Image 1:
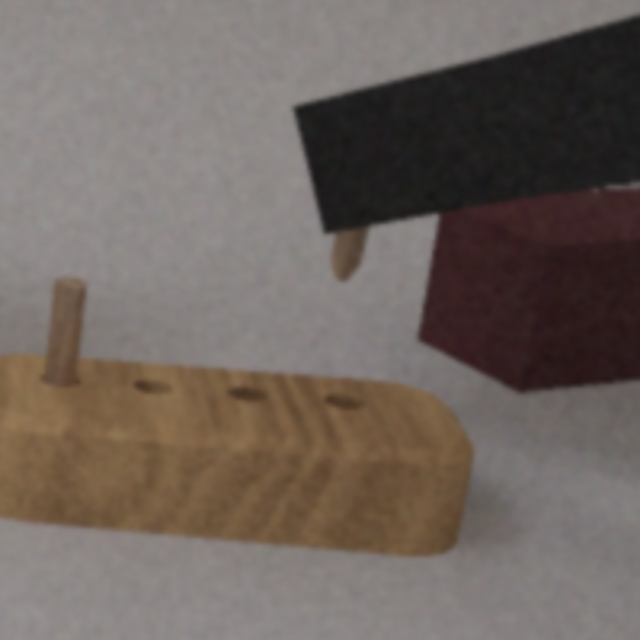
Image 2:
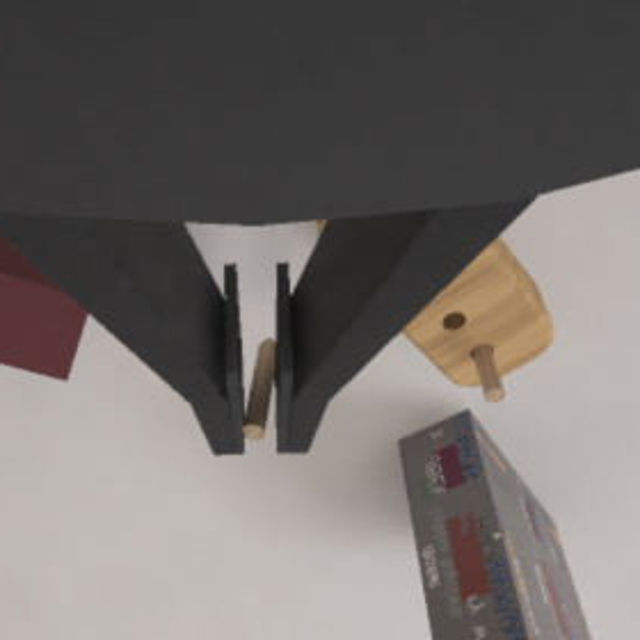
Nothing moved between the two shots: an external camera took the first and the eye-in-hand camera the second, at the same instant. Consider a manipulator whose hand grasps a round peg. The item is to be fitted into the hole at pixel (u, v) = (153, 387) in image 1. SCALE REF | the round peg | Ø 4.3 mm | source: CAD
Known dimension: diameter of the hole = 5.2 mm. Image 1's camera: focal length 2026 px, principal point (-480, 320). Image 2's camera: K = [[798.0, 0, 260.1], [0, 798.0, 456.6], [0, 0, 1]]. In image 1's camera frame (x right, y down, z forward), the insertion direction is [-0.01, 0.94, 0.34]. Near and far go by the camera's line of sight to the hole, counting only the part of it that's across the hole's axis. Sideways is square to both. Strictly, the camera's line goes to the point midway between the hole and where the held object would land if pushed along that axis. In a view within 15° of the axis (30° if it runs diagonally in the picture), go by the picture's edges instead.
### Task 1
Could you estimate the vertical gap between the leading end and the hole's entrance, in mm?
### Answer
8 mm
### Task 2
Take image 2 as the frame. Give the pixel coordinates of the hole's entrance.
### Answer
(454, 321)
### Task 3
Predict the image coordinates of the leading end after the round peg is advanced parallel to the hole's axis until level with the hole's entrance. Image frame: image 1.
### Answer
(333, 329)
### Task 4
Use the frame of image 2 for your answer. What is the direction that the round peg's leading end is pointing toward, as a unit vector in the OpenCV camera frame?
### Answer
[0.13, -0.76, 0.64]
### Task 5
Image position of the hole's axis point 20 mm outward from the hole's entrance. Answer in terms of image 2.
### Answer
(471, 385)
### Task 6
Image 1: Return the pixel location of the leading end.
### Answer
(340, 280)
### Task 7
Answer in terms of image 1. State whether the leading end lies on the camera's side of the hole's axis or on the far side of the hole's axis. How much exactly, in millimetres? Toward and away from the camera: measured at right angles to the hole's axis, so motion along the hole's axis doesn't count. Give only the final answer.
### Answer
Far side, 34 mm
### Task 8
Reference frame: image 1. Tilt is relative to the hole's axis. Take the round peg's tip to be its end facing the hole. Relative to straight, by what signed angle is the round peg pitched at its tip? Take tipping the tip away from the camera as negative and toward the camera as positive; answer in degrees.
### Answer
+7°
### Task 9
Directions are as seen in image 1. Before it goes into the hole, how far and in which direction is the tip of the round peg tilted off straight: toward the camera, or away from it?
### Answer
7° toward the camera
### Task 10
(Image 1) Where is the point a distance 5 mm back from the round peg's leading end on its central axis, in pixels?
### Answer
(348, 246)
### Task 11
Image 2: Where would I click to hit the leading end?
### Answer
(270, 340)
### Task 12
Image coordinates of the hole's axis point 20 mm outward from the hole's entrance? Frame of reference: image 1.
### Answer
(171, 245)
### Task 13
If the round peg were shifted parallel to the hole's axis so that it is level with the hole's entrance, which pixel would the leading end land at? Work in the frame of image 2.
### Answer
(269, 317)
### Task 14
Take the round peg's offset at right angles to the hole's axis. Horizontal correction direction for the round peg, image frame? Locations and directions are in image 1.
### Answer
left
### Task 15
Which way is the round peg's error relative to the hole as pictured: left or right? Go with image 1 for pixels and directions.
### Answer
Right
